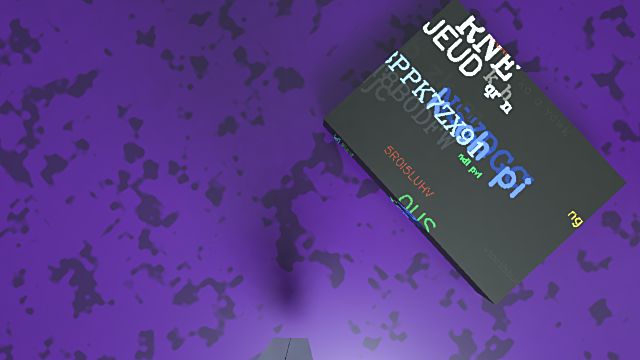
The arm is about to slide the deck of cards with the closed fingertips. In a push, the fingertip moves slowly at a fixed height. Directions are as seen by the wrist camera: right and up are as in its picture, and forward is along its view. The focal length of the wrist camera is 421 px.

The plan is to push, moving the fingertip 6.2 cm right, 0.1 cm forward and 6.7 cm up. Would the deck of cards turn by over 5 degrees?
No.
